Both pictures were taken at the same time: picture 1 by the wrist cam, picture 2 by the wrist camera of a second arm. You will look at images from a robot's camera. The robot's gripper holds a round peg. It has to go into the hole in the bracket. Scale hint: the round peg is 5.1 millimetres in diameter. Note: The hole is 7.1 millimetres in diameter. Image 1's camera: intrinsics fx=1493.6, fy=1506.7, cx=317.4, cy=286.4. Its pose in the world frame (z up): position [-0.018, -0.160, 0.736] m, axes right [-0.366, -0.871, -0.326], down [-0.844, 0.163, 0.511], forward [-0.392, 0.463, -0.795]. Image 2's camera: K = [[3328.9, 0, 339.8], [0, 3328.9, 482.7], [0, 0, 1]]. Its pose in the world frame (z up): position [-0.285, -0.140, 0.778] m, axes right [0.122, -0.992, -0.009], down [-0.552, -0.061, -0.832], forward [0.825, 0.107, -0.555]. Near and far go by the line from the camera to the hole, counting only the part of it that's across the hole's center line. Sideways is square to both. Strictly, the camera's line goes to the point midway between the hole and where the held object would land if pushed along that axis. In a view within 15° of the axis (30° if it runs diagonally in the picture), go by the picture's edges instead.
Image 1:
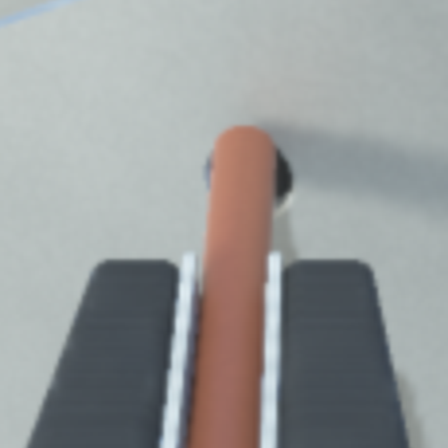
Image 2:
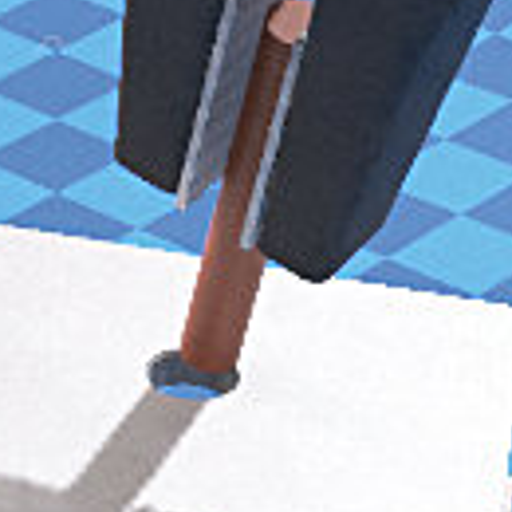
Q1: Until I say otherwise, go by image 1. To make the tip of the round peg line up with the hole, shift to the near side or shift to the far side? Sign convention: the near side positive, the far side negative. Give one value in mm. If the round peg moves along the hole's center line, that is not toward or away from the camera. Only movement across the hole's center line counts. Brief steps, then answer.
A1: Image 1: leading end at (244, 151), hole at (250, 179)
Image 2: leading end at (209, 349), hole at (192, 373)
Let g be the gap along the axis, d the offset away from image 1's camera, and s the offset to the right in image 1
s ≈ -1.6 mm
In image 1 it looks -1.7 mm out along the axis: 0.5 g + 0.87 d + 0.01 s = -1.7
In image 2 it looks 2.1 mm out along the axis: 0.84 g - 0.29 d - 0.46 s = 2.1
Solving: g = 0.8 mm, d = -2.4 mm
Answer: -2.4

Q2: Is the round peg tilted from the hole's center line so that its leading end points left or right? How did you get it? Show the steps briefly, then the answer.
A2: Leading end at (244, 151)
30 mm back along its center line: (227, 410)
If it were straight, that would be at (124, 343)
The difference has a component of 123.7 px right
At about 15.25 px/mm, that's 123.7 / 15.25 = 8.1 mm
Its tail end leans asin(8.1 / 30) = 16° that way, so its leading end points left
Answer: left

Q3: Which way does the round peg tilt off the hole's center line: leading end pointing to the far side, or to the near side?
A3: near side

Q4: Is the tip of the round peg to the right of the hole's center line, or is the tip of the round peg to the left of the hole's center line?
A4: left
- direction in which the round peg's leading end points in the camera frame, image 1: [0.00, -0.64, 0.77]
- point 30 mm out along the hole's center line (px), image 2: (225, 46)
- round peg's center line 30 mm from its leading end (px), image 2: (282, 85)
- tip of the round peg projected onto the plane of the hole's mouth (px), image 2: (208, 358)
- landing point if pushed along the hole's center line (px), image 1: (247, 147)
